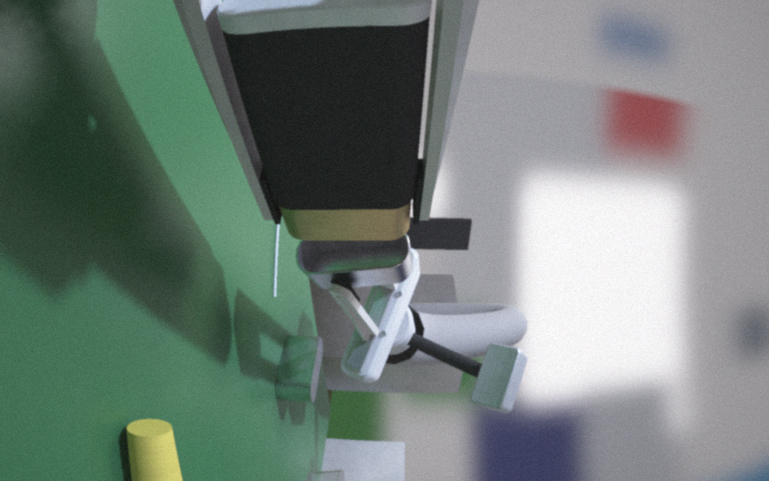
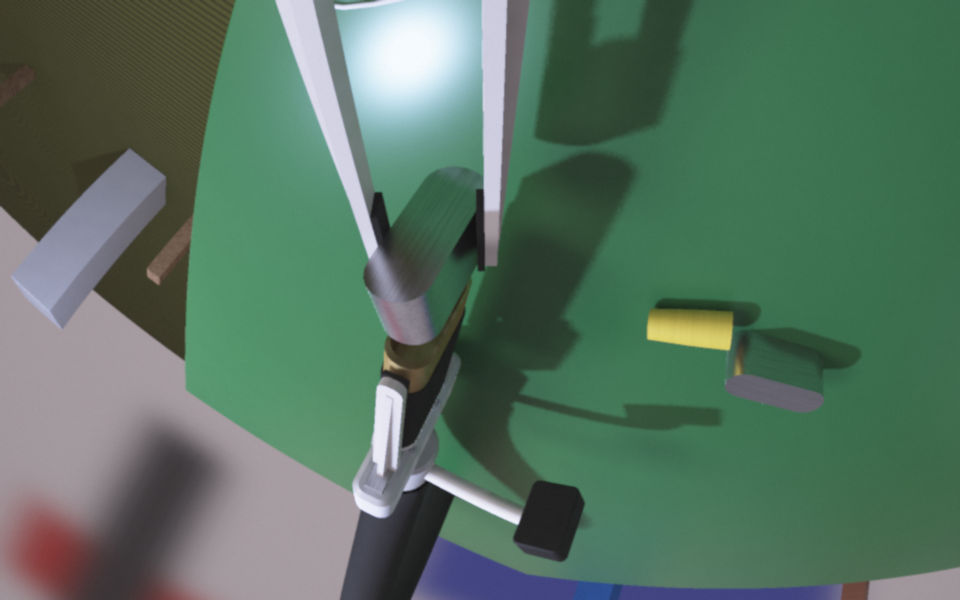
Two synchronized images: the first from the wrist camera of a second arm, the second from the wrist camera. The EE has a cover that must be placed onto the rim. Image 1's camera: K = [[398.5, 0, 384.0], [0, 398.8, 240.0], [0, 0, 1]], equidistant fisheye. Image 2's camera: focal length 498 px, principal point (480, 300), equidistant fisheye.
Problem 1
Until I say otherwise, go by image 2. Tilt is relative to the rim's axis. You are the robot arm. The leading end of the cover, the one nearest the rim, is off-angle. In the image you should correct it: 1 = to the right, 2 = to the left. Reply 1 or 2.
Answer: 2

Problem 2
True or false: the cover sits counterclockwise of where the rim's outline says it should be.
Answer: False.

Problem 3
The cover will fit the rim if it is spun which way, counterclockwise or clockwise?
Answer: counterclockwise

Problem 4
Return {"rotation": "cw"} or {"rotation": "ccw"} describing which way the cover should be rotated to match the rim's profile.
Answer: {"rotation": "ccw"}

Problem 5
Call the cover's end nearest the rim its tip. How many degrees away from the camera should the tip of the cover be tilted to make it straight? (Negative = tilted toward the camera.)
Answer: -4°

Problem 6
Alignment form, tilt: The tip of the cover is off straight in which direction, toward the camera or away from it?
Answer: The tip is off straight by 4° away from the camera.

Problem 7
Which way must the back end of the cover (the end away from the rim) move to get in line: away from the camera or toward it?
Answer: Away from the camera

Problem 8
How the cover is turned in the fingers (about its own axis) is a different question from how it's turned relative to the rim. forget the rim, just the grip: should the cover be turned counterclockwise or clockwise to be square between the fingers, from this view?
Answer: counterclockwise

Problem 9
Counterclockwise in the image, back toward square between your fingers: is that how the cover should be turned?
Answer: Yes
